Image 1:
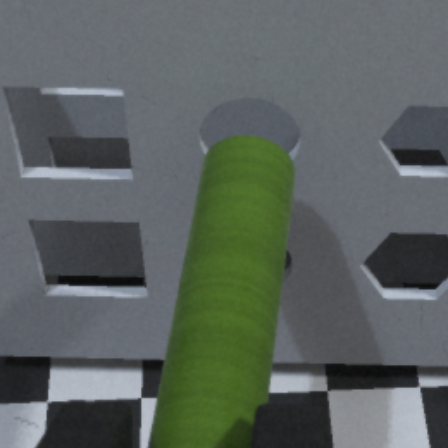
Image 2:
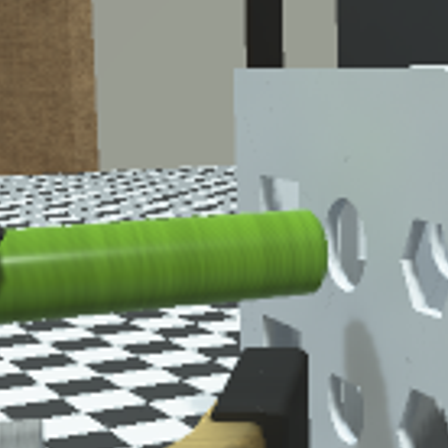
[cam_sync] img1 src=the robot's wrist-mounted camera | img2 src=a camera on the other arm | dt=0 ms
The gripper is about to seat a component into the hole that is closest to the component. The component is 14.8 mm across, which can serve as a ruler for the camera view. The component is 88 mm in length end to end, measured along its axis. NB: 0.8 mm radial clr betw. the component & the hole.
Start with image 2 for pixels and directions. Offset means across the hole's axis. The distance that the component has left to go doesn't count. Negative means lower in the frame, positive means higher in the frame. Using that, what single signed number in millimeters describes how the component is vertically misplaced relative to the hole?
-0.7 mm

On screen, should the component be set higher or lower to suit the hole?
higher

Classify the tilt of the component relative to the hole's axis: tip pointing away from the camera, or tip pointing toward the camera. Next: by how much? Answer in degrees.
Toward, 4°

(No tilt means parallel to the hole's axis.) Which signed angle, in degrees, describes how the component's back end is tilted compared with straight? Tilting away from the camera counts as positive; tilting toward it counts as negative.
+4°
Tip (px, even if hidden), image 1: [250, 165]
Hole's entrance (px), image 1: [249, 138]
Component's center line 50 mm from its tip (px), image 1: [209, 419]
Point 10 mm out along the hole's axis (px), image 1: [247, 180]
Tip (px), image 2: [315, 251]
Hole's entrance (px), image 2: [344, 244]
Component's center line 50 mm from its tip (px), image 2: [18, 275]
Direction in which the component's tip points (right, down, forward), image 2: [0.90, -0.09, 0.42]
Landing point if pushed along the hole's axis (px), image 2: [345, 248]
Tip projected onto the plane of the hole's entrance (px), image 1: [251, 142]
